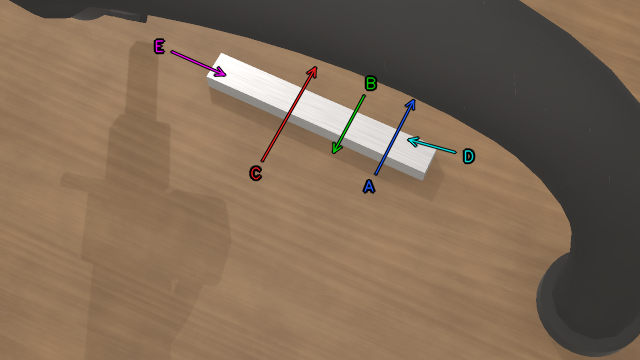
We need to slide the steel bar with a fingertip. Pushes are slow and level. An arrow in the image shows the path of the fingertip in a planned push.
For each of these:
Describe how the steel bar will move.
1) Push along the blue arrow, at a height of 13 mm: It slides, and turns counterclockwise by about 35° (seen from above).
